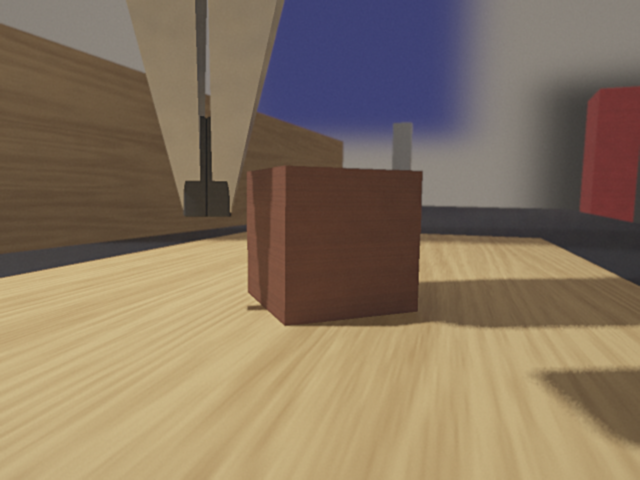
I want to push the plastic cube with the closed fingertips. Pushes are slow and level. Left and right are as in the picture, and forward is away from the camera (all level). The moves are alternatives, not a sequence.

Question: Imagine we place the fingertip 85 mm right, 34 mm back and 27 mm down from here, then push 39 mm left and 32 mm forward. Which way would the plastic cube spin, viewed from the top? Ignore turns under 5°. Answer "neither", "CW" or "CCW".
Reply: CW

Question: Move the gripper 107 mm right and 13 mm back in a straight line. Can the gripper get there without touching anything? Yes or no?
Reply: No

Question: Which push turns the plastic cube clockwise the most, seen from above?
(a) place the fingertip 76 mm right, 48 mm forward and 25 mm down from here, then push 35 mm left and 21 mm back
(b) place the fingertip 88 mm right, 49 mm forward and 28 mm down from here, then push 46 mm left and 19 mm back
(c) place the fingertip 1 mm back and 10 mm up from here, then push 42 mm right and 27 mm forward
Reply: (c)

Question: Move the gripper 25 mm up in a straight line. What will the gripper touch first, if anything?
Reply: Nothing

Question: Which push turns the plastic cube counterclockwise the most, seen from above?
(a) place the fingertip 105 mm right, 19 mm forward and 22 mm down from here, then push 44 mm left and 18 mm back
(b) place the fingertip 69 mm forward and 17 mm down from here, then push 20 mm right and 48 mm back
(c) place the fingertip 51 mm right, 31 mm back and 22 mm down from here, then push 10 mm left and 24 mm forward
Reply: (b)

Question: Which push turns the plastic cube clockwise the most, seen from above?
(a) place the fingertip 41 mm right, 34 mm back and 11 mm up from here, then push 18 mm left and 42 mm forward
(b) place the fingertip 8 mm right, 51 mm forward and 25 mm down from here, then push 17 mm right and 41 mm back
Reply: (a)
